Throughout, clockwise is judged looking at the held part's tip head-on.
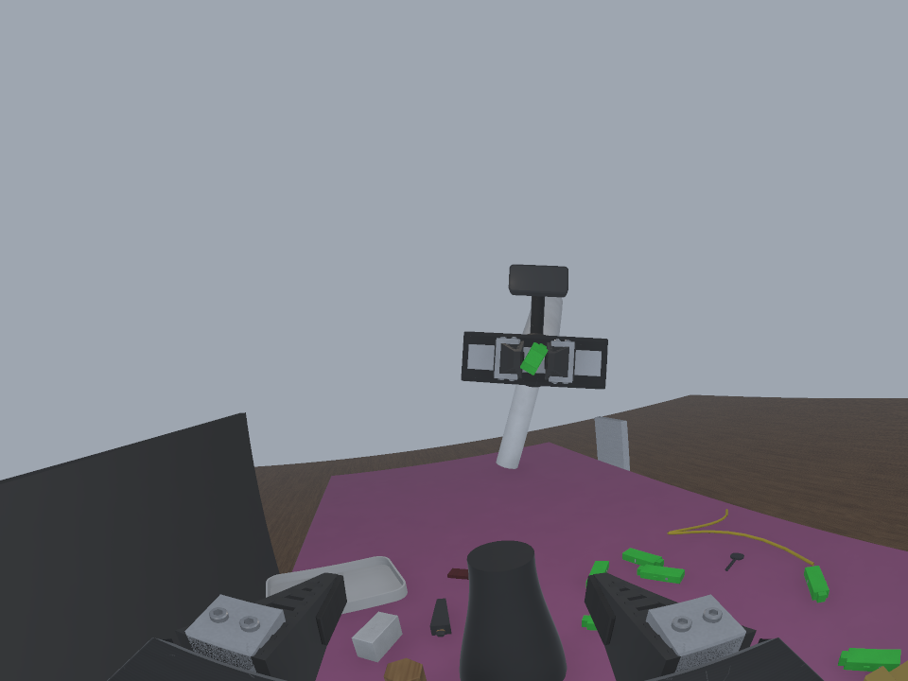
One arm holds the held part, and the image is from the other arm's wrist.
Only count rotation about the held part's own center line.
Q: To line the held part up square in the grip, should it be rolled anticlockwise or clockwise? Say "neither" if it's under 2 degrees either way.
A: Anticlockwise

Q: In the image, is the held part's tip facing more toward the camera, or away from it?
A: Toward

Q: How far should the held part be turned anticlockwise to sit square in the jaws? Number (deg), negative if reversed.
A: 27
